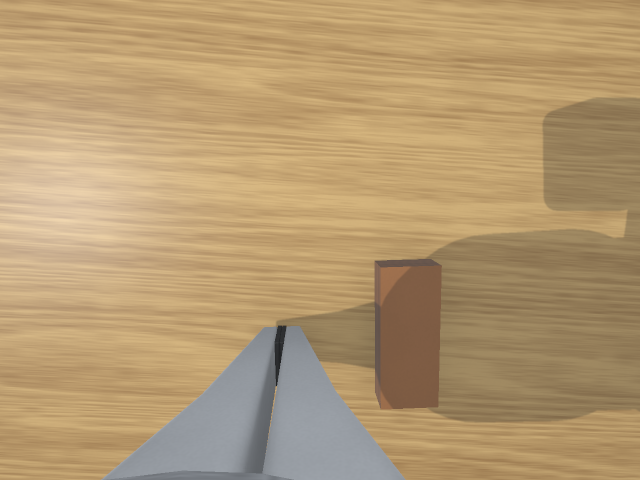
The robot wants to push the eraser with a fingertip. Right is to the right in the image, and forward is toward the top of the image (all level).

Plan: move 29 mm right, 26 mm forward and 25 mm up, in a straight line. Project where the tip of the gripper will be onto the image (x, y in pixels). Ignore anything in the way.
(367, 299)

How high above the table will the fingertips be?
30 mm

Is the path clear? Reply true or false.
true

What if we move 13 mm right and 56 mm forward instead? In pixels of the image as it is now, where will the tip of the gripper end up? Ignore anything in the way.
(316, 203)

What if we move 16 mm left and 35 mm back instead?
(244, 427)

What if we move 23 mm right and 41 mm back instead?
(339, 438)

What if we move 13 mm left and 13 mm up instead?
(242, 361)
